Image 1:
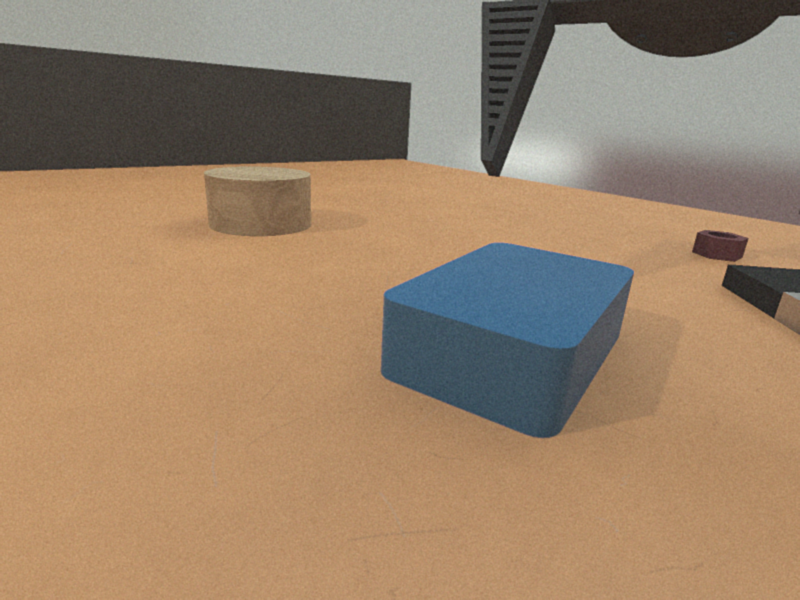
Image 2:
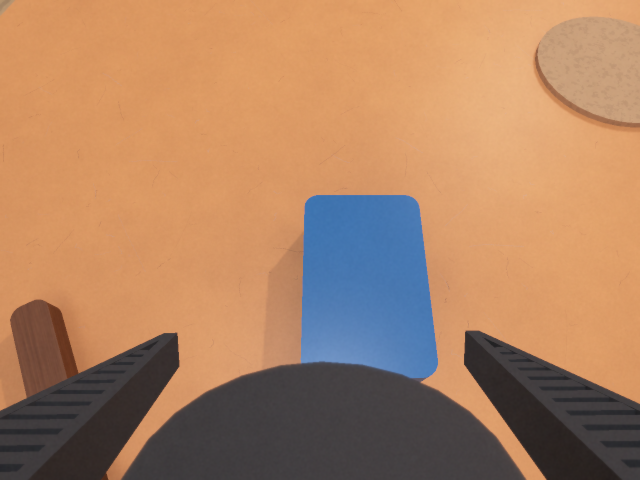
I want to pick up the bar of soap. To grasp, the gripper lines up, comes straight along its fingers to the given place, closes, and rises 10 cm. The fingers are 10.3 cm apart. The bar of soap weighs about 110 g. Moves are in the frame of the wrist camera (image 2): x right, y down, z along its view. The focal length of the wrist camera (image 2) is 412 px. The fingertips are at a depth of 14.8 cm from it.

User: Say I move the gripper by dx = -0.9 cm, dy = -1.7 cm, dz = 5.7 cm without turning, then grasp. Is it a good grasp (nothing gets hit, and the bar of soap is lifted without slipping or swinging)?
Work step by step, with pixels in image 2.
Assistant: Open fingertips: (200, 285) and (406, 284)
Their height above the table: 1.4 cm
Way in: a finger hits the bar of soap at (422, 308).
Answer: No.

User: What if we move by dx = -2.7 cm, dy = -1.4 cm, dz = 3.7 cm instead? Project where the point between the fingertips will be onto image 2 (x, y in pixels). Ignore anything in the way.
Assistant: (262, 294)

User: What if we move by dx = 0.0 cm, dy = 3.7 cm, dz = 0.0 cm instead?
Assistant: (321, 452)
